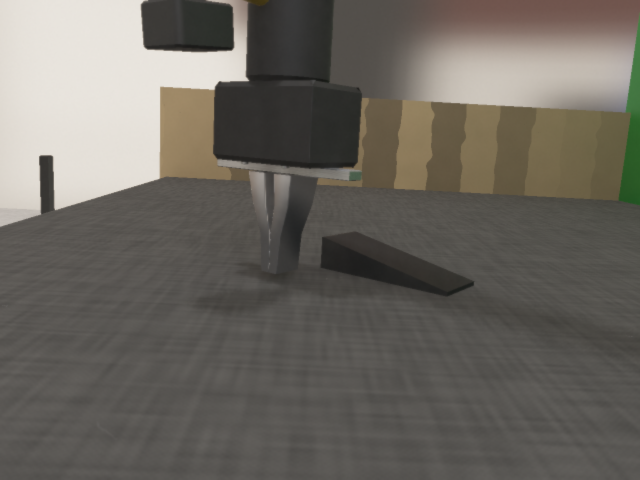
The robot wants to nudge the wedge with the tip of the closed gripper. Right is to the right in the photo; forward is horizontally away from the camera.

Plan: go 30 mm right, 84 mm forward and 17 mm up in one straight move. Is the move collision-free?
Yes
